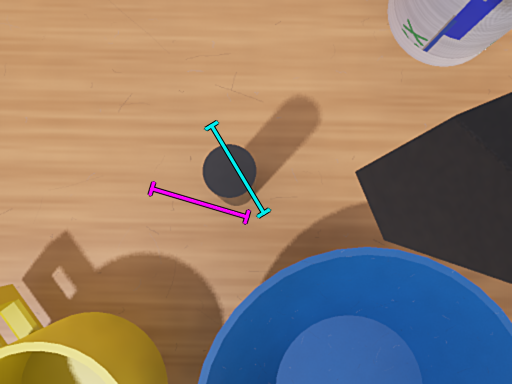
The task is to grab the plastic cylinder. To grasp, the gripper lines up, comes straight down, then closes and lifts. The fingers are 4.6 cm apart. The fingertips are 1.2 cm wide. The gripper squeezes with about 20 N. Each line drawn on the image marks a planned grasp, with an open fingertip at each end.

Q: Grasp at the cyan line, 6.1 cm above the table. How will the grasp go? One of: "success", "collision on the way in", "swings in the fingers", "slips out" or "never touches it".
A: success

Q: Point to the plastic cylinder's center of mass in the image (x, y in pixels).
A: [233, 179]
